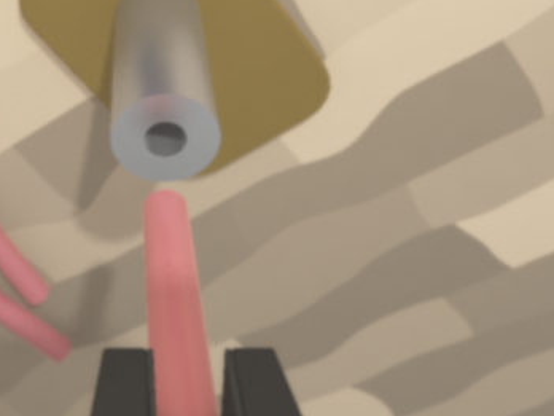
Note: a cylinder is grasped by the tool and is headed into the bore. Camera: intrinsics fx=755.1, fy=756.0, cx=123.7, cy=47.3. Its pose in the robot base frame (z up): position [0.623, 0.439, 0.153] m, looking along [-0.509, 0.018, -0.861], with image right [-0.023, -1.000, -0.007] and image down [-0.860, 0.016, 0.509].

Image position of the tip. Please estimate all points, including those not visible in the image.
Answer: (164, 209)
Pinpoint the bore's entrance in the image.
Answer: (165, 139)
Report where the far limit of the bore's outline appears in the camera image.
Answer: (166, 156)
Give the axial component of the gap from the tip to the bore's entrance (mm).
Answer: 12 mm
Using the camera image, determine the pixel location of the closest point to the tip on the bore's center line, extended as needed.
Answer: (168, 187)
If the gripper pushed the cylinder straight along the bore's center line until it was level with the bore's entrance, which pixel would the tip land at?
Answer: (162, 160)
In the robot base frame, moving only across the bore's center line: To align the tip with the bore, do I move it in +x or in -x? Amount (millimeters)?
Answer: +x, 5 mm
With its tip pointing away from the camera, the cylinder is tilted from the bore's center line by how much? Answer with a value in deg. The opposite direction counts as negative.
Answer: 11.7
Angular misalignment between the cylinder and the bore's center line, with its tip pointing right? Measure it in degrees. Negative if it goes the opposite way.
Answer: -1.3
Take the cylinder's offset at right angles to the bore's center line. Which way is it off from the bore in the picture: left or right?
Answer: Left
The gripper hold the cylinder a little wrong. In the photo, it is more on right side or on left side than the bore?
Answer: Left side
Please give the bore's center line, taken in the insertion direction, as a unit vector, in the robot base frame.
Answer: [0.00, 0.00, -1.00]
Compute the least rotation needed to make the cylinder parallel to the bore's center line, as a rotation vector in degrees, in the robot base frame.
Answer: [-1, -12, 0]
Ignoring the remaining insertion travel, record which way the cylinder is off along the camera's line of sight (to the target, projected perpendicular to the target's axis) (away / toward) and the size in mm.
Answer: Away, 5 mm
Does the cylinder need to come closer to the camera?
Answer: Yes.
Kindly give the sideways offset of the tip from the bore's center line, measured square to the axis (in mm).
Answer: 5 mm
